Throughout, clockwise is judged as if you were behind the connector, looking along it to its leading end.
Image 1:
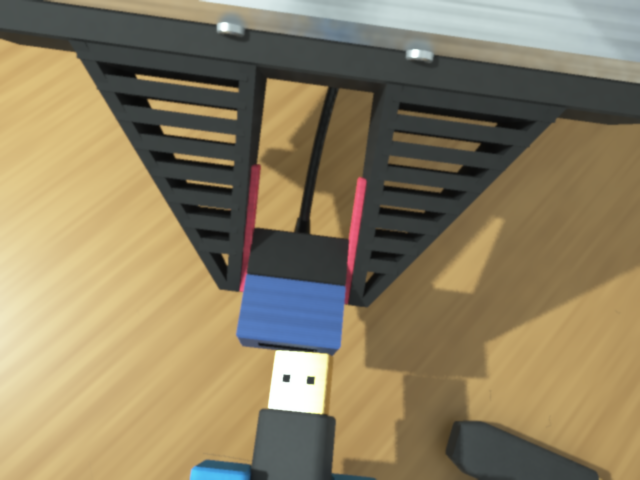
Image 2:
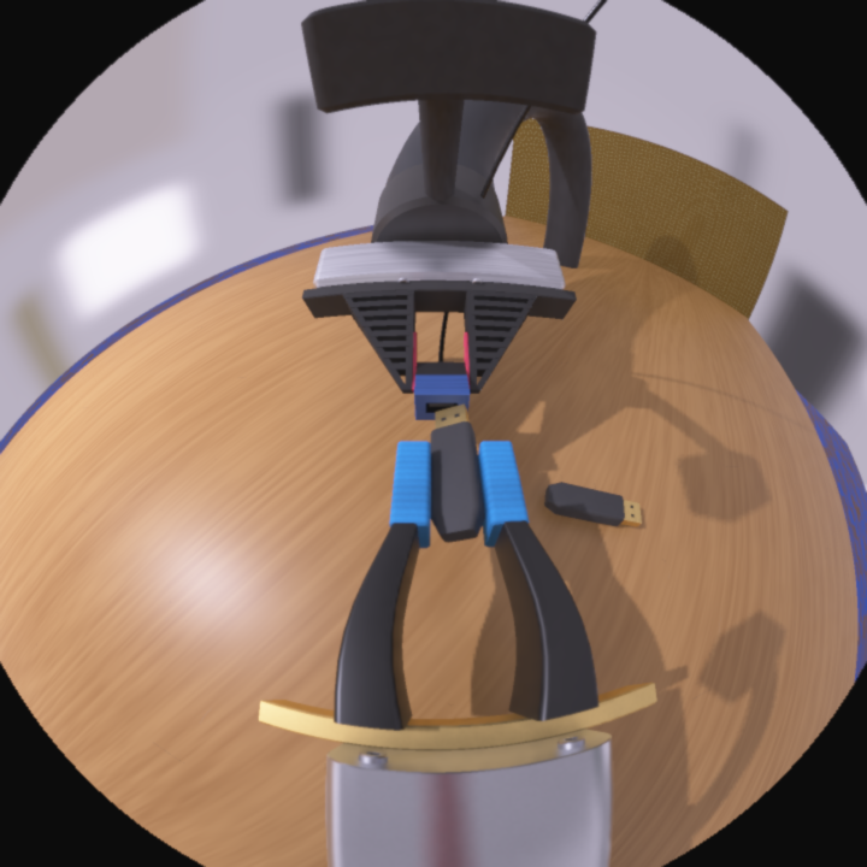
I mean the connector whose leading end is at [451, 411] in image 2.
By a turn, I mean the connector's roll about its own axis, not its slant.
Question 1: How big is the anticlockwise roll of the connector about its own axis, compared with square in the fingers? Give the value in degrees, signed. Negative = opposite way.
20

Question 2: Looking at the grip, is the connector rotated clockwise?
no
